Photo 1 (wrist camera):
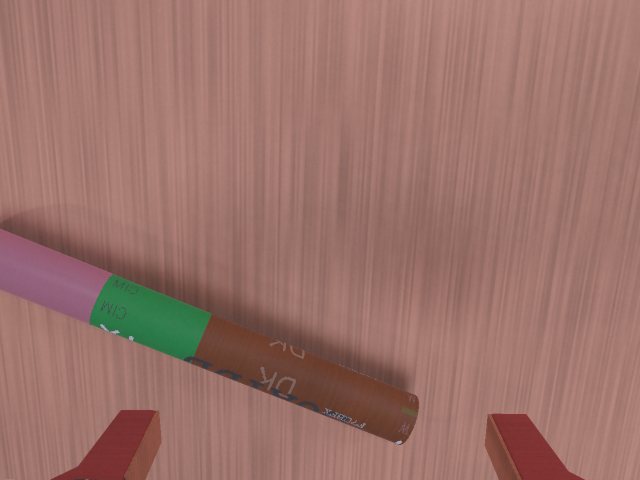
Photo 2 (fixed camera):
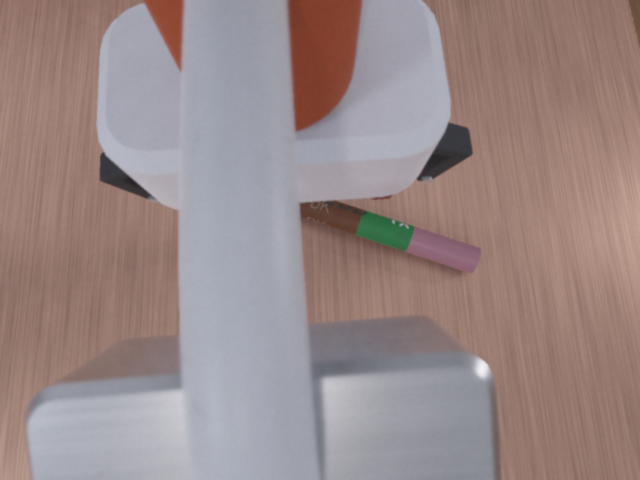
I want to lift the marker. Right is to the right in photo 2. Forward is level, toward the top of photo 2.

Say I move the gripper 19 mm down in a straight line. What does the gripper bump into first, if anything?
Nothing
